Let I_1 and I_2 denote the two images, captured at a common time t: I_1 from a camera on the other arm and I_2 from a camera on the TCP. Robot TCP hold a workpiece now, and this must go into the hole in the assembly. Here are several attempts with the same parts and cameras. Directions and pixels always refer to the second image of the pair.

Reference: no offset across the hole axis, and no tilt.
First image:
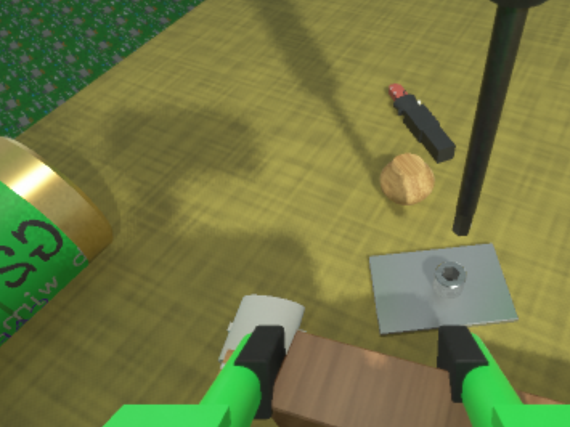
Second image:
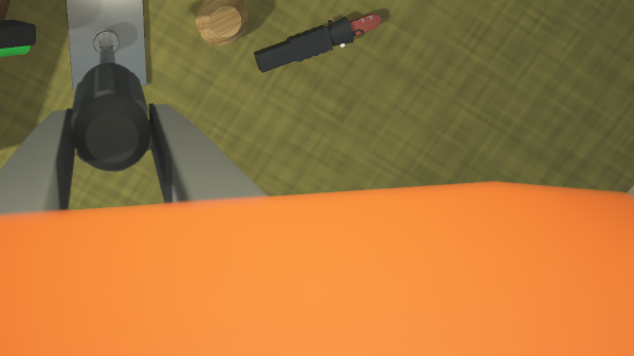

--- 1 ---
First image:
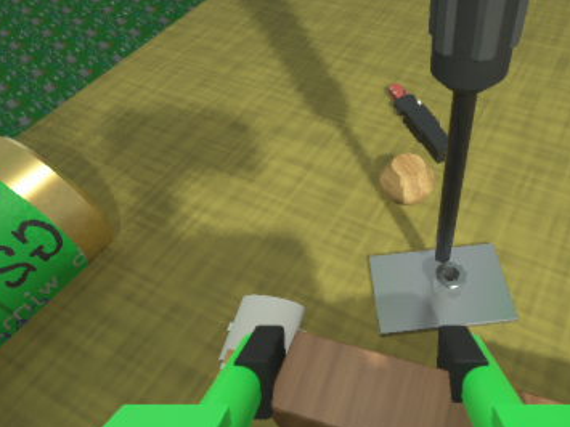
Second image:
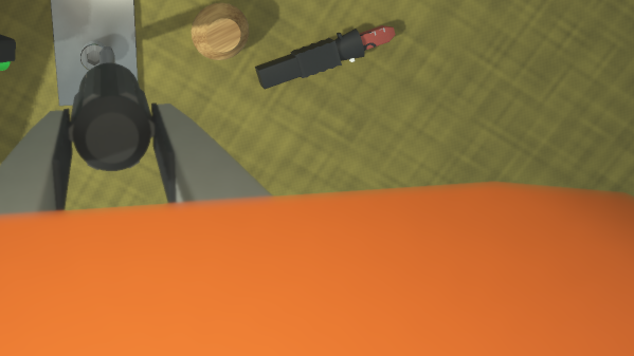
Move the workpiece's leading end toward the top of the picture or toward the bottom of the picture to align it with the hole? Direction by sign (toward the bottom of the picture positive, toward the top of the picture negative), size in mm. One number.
2.7

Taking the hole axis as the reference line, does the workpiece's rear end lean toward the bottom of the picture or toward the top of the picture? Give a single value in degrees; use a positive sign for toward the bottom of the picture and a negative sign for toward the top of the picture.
-1

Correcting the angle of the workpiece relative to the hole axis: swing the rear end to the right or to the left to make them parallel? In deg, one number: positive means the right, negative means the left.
-2

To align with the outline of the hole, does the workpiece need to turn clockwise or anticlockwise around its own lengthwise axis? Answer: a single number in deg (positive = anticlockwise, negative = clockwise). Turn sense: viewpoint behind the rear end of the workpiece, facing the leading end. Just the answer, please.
-22
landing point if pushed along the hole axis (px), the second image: [107, 51]
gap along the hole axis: 3.0 mm

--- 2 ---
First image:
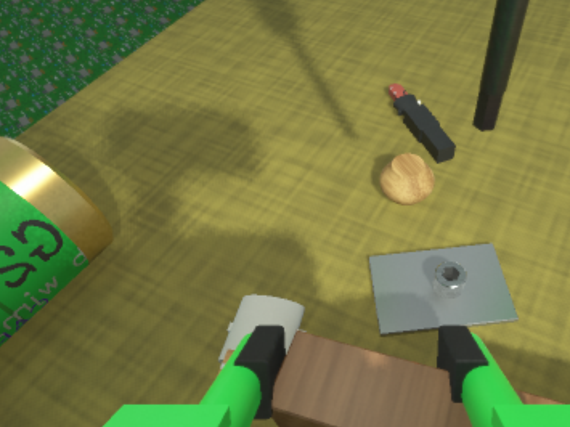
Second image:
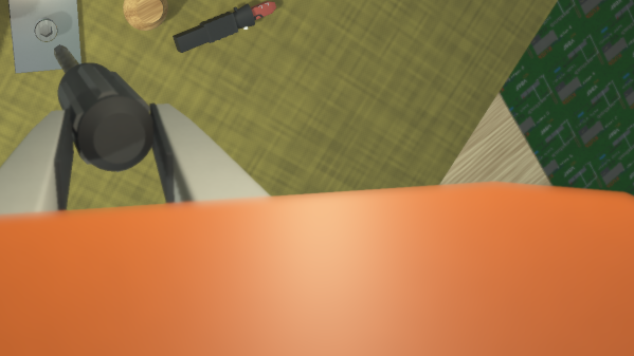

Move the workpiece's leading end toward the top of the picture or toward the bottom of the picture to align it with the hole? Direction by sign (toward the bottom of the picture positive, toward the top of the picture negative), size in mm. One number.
0.3

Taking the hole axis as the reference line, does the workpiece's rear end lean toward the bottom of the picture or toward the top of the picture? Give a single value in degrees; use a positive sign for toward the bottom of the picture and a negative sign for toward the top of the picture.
0

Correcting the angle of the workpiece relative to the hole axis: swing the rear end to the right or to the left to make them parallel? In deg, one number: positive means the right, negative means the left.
0

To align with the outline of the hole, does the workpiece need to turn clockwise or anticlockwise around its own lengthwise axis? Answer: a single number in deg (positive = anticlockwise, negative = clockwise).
0
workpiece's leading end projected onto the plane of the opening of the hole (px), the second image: [46, 30]
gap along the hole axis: 64.6 mm

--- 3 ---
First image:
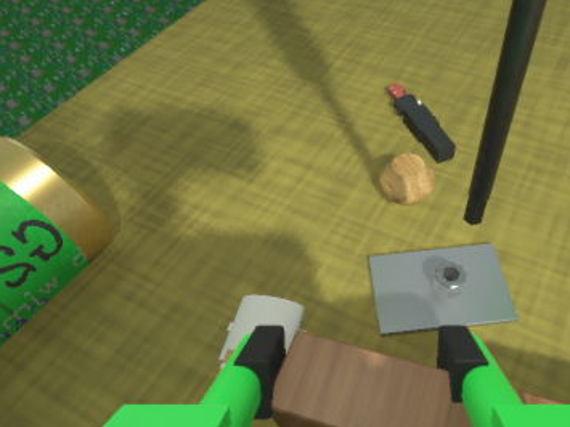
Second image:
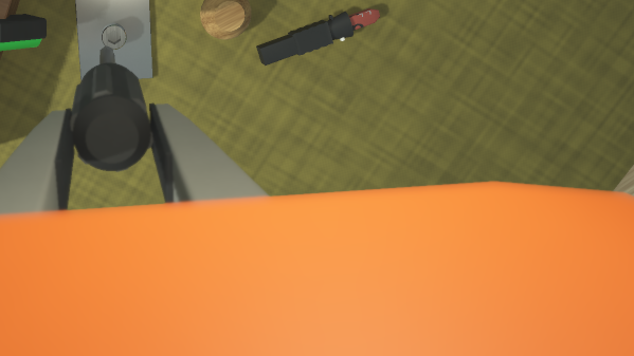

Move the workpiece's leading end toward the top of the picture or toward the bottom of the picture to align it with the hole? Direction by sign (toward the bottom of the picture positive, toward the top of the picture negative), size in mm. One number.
-1.4

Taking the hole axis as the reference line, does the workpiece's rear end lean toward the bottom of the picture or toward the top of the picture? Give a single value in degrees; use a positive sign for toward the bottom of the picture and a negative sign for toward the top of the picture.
0

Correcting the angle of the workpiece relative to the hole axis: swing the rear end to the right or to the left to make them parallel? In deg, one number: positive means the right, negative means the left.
0

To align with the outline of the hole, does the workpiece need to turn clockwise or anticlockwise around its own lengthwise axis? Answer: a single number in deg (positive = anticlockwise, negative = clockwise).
-4
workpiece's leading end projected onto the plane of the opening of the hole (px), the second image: [106, 40]
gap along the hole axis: 34.4 mm

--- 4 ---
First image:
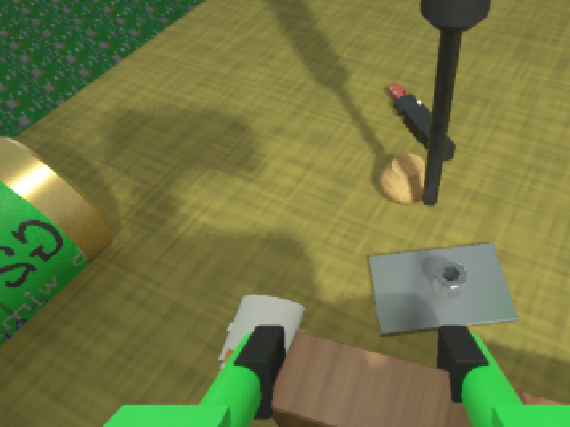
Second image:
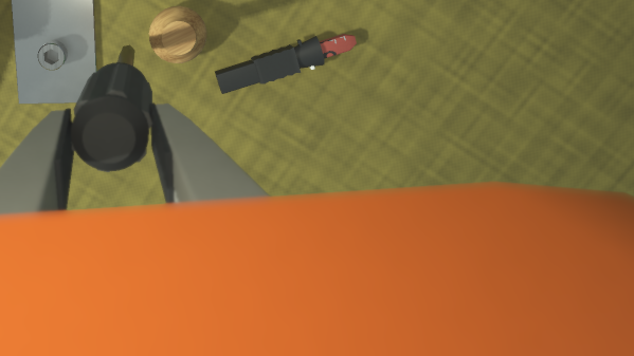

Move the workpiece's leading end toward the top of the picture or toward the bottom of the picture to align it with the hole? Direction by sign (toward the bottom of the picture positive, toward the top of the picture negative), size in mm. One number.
3.0

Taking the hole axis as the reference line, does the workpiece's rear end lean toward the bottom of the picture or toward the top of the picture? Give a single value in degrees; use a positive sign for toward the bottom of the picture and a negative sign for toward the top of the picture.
0

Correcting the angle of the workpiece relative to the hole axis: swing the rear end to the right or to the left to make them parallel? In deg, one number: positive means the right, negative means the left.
0

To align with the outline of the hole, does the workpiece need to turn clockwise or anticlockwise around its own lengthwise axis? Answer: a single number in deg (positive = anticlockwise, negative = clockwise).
19
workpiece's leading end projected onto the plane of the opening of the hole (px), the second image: [128, 50]
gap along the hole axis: 4.0 mm
